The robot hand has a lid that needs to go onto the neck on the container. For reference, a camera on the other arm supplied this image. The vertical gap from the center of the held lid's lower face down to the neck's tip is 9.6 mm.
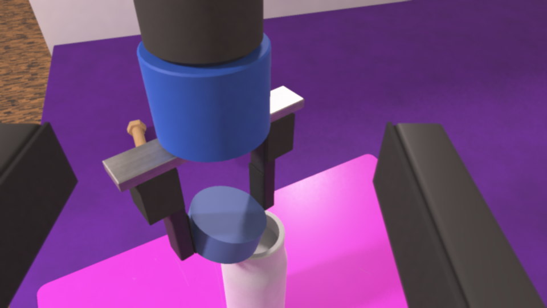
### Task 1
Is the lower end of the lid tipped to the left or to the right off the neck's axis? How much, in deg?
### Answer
Left, 18°
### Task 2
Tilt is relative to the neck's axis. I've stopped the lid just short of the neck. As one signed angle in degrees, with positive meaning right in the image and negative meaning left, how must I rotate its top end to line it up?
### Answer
-18°
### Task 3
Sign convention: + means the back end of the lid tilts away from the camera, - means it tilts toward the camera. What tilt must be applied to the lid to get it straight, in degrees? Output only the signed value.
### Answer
-4
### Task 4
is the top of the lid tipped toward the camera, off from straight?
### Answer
no
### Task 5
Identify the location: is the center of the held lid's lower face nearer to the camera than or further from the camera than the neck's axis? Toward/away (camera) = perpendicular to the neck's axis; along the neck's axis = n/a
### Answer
Nearer
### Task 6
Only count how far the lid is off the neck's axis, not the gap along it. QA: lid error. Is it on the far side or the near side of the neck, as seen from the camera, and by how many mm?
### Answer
Near side, 6 mm
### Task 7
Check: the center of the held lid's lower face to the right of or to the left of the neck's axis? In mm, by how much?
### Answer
Left, 20 mm
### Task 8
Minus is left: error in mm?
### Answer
-20 mm
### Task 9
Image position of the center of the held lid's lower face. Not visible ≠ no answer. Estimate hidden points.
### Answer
(222, 233)
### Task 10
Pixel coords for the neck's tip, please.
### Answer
(253, 231)
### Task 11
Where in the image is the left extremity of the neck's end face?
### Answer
(223, 234)
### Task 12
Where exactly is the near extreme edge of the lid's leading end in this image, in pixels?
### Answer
(224, 264)
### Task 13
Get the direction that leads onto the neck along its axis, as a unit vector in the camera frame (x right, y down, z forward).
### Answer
[-0.01, 0.76, 0.65]
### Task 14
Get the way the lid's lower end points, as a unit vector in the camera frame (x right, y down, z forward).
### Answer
[-0.31, 0.79, 0.53]
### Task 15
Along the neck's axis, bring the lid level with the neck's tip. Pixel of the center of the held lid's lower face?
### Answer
(223, 242)
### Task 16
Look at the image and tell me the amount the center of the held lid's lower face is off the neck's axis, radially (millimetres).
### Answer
21 mm
